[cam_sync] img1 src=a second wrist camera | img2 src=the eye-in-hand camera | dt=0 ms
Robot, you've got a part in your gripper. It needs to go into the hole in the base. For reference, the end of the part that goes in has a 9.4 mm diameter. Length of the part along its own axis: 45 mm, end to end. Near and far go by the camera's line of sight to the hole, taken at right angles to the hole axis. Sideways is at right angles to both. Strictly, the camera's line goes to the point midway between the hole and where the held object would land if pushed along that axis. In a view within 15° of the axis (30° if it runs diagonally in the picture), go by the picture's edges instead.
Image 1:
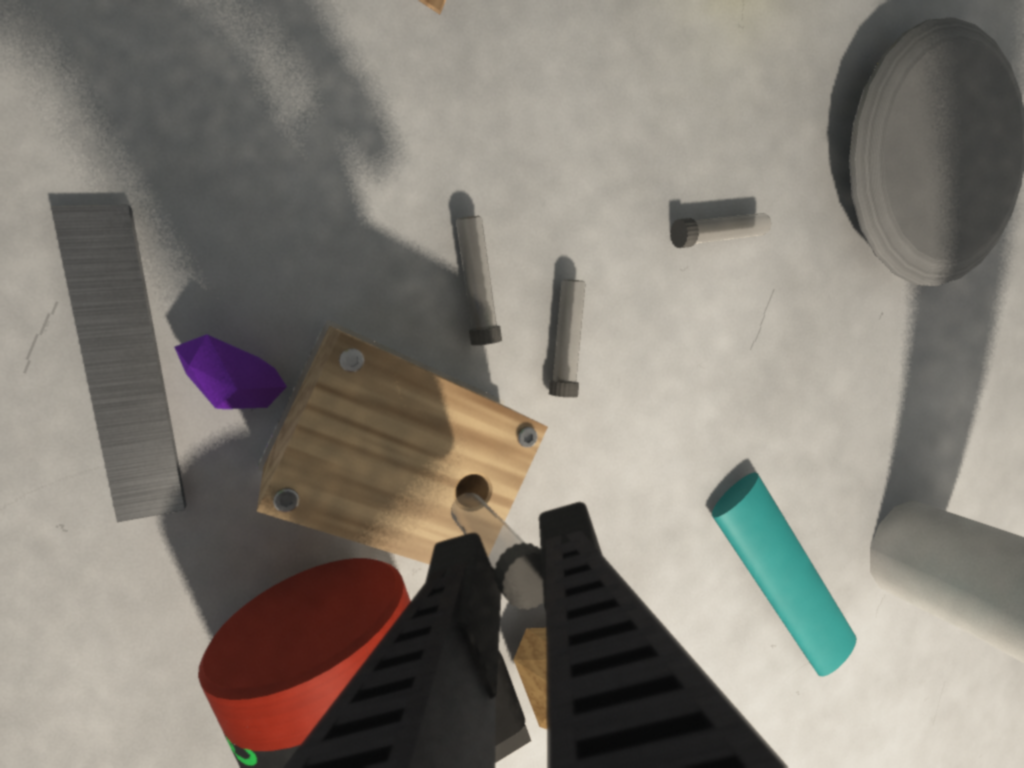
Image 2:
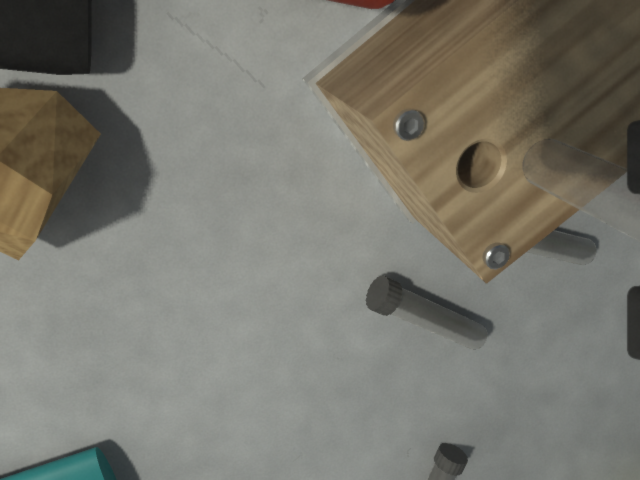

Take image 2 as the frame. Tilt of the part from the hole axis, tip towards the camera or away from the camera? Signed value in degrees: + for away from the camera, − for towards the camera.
-1
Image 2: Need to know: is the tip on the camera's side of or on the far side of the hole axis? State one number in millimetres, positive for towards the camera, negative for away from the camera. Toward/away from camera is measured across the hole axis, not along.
-0.8
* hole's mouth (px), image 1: (473, 491)
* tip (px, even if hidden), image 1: (466, 508)
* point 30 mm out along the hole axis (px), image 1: (508, 528)
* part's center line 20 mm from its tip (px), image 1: (490, 535)
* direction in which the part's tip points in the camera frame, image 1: [-0.35, -0.13, 0.93]
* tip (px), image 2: (541, 160)
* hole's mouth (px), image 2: (481, 166)
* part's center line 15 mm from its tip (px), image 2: (593, 185)
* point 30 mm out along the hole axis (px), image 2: (567, 216)
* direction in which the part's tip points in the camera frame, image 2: [-0.29, -0.40, 0.87]
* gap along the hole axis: 15.2 mm
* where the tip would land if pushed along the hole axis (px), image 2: (500, 140)
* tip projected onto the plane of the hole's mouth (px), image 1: (451, 491)
